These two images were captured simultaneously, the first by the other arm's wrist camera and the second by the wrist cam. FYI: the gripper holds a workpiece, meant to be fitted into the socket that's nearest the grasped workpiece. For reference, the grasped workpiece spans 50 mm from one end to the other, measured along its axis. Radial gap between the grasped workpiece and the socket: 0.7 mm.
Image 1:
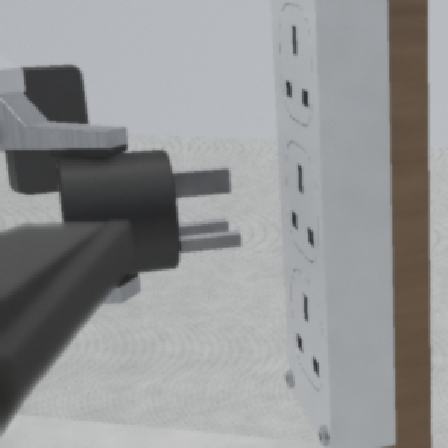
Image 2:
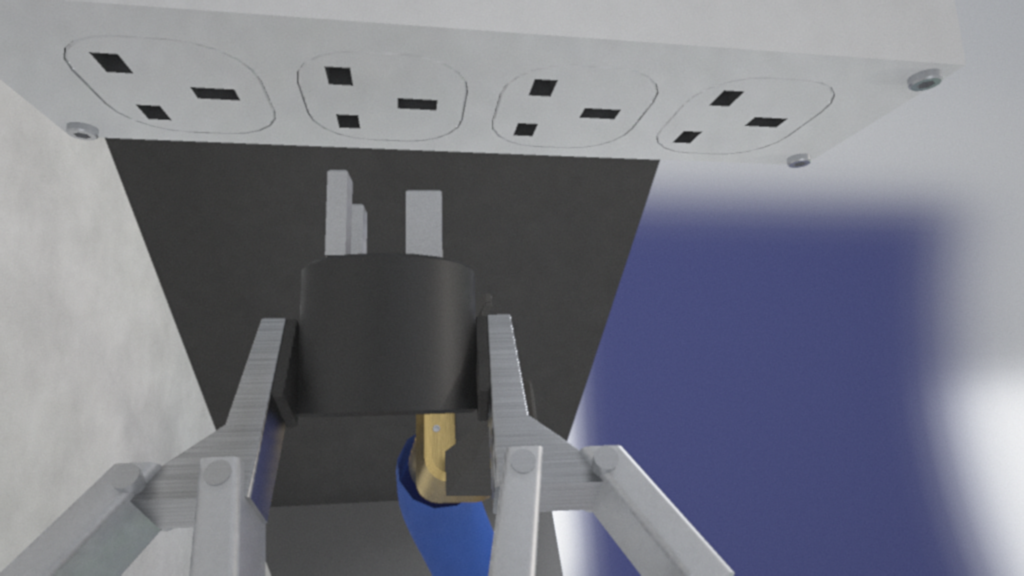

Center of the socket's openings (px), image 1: (301,200)
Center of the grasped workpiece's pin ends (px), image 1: (231,202)
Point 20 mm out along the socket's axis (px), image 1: (240,207)
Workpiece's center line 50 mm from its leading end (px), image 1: (63,219)
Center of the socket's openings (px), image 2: (385,102)
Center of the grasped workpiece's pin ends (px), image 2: (391,192)
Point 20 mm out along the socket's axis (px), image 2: (384,182)
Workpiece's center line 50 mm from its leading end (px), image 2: (389,413)
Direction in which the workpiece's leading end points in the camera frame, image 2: [-0.03, -0.98, 0.19]
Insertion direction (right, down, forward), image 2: [-0.03, -0.98, 0.19]
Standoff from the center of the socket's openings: 22.4 mm
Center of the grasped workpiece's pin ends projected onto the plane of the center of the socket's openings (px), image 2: (392,102)
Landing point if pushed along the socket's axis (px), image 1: (300,196)
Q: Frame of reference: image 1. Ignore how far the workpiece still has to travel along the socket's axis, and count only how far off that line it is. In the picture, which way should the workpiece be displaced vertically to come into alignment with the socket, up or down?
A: Down
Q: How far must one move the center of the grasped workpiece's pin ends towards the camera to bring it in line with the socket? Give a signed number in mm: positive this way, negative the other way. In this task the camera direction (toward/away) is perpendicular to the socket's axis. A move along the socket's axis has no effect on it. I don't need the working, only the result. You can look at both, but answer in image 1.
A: 0.0
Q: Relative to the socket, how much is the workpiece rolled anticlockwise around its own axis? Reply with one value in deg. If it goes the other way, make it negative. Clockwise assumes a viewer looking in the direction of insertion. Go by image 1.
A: 5
